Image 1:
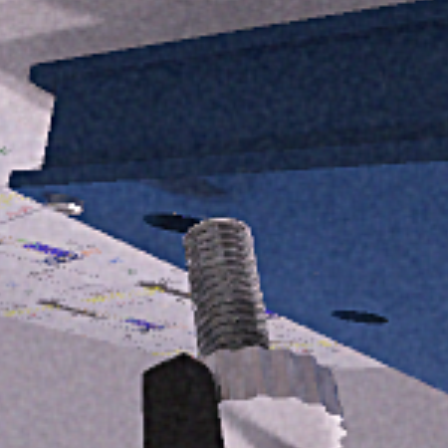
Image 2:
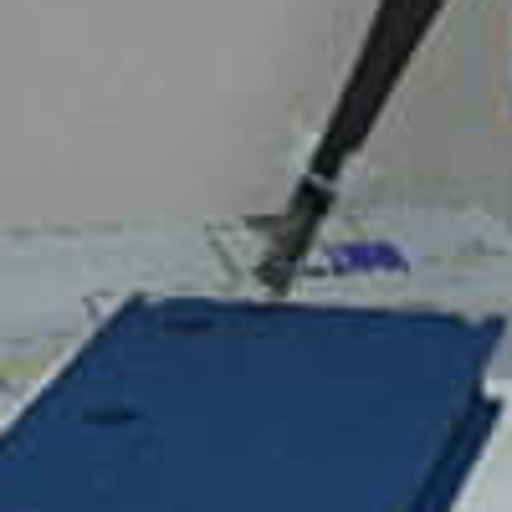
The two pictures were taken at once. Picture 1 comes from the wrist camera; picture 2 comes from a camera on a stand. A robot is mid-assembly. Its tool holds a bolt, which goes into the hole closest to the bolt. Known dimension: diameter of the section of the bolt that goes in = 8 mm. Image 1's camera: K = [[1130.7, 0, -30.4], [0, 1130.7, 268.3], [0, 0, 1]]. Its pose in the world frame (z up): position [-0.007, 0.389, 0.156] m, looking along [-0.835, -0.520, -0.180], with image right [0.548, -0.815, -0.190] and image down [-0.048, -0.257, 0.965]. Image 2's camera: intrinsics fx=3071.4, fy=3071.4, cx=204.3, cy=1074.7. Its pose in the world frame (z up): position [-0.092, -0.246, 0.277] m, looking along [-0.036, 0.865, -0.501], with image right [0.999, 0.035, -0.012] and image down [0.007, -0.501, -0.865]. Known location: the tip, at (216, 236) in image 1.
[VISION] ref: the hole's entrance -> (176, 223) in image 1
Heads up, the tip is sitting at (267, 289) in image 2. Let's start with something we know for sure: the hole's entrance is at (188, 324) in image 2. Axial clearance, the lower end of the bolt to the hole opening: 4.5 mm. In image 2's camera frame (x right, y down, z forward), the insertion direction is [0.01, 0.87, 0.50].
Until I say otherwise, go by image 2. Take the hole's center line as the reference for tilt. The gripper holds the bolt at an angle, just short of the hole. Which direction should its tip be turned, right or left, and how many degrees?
Right, 27 degrees

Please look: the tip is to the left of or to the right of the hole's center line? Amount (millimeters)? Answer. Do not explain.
Right, 14.2 mm

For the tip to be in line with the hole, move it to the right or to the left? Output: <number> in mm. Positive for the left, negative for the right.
14.2

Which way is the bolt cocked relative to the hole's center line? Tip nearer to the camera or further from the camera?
Nearer

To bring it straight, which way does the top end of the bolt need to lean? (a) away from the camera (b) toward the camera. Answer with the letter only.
b

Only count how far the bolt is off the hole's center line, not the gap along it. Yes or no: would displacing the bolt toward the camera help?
Yes
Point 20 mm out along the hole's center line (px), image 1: (152, 373)
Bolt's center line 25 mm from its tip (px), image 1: (246, 425)
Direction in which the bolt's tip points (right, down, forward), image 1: [0.00, -0.80, 0.59]
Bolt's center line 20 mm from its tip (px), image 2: (319, 186)
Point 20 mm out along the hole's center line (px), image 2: (186, 211)
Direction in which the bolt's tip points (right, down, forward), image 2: [-0.45, 0.81, 0.37]
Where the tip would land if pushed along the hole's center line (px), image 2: (267, 314)
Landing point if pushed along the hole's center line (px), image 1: (222, 199)
